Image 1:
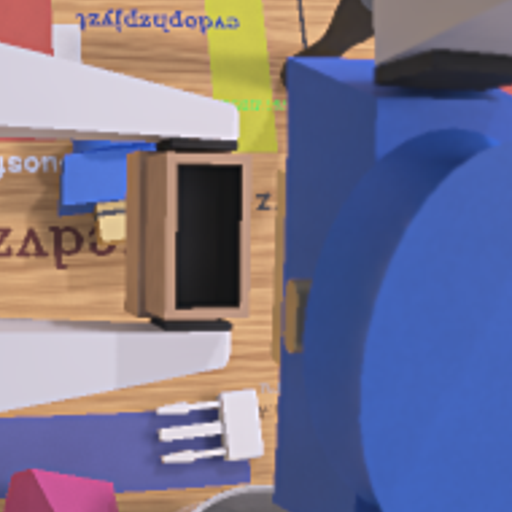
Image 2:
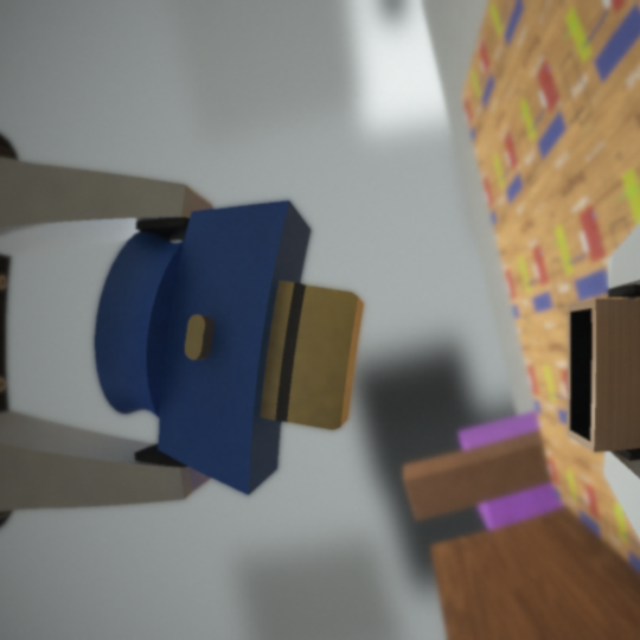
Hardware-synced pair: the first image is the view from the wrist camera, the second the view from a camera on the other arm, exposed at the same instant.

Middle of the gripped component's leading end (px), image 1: (313, 262)
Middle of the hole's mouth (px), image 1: (209, 236)
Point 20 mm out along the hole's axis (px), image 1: (242, 239)
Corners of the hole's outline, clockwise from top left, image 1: (176, 162), (242, 164), (240, 308), (174, 309)
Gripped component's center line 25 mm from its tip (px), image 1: (389, 302)
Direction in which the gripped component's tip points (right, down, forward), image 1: [-0.16, -0.14, 0.98]
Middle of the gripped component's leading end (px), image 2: (352, 361)
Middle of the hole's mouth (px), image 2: (580, 373)
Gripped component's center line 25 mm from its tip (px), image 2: (239, 342)
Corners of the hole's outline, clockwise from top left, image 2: (570, 311), (592, 307), (590, 442), (569, 429)
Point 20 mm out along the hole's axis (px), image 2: (487, 375)
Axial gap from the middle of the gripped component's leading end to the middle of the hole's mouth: 4.7 cm
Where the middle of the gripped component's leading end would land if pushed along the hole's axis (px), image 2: (577, 361)
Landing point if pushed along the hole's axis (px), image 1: (218, 250)
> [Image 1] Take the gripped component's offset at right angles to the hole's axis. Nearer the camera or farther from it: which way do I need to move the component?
Nearer the camera.
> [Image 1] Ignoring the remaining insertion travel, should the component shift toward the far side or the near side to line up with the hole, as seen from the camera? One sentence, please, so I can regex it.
It should shift toward the near side.
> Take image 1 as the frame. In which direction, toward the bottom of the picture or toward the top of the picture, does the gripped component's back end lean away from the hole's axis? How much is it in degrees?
8 degrees down
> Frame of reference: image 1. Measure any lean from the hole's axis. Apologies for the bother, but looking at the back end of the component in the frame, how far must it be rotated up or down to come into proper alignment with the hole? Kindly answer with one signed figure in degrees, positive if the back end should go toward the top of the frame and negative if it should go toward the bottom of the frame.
+8°
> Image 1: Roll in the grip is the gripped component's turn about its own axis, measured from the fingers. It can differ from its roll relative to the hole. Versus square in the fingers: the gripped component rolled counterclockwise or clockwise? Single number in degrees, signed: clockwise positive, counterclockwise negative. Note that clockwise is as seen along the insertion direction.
-2
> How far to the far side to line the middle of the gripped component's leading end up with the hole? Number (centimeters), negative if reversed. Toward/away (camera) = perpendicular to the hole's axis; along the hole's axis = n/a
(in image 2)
-0.2
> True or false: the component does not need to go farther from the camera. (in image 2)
True
